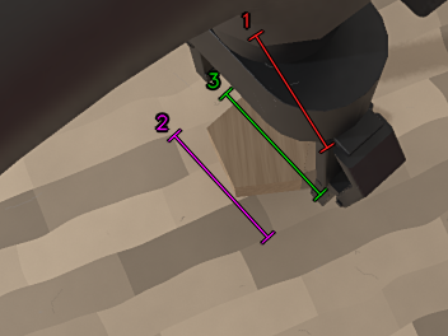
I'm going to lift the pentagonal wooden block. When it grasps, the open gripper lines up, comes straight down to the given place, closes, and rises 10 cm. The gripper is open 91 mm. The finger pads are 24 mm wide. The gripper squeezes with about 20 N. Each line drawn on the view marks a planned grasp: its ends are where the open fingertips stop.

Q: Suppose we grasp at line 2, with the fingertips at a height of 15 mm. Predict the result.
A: It slips out as the fingers close.
